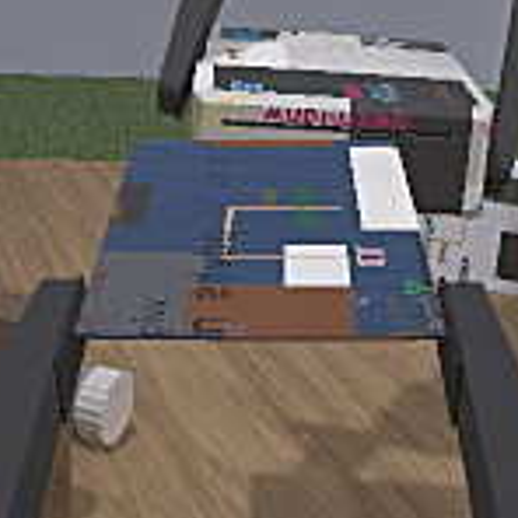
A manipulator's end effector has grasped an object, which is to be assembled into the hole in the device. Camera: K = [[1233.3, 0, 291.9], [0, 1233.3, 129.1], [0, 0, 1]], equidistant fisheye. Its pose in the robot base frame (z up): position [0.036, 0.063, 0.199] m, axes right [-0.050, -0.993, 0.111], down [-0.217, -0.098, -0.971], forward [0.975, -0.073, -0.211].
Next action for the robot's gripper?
Swing the object's tail end 3° to the right and 3° nearer to the camera, pivoting on its tip. Twist it 4° clockwise, as seen from its tail end. Shift the object 17 mm to the right and 8 mm further from the camera. Then push it straight in.

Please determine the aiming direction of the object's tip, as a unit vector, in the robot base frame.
[0.99, -0.03, 0.11]

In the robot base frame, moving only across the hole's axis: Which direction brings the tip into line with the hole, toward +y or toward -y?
-y

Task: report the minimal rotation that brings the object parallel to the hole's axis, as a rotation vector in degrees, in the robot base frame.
[0, 4, 2]

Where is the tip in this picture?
(265, 141)

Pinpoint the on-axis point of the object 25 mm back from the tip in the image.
(264, 184)

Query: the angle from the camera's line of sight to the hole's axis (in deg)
16°

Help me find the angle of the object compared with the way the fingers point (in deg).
5°

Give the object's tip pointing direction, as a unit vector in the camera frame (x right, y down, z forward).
[-0.01, -0.32, 0.95]

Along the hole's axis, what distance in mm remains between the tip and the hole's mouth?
Unclear from this far: about 8 to 37 mm. A closer look would help.

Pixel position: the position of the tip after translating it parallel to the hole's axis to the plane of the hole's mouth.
(262, 112)
